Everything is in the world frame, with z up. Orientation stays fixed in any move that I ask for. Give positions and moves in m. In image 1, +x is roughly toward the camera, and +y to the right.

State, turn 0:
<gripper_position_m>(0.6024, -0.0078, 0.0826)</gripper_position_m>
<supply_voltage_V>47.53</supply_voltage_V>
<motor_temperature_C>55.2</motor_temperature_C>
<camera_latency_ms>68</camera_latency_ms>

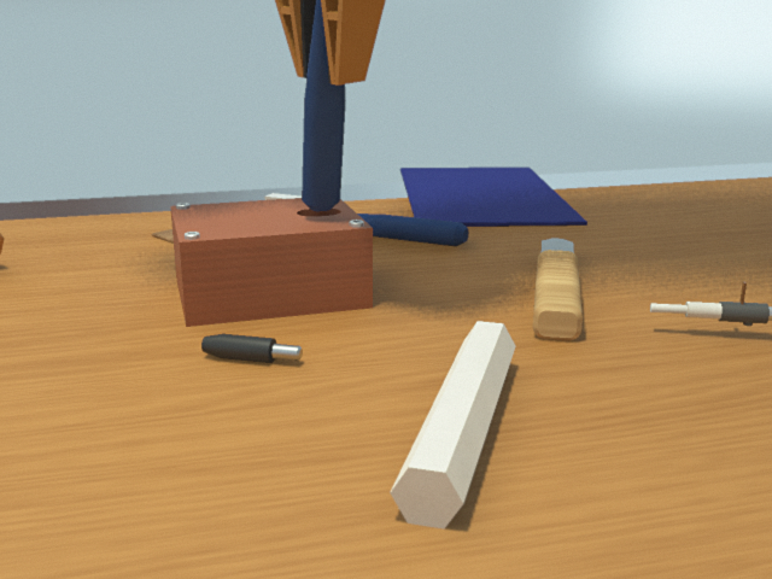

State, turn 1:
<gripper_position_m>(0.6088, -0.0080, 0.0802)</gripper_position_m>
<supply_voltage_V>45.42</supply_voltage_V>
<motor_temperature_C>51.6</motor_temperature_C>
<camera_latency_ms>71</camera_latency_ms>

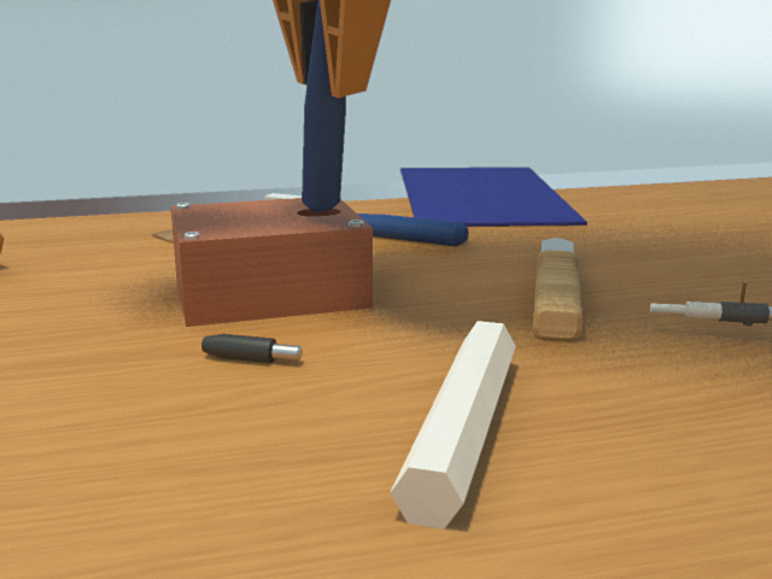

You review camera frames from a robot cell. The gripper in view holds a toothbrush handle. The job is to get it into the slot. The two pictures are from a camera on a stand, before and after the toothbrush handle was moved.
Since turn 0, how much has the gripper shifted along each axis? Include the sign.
(0.0064, -0.0002, -0.0024)

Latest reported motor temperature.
51.6 C

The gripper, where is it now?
(0.6088, -0.0080, 0.0802)
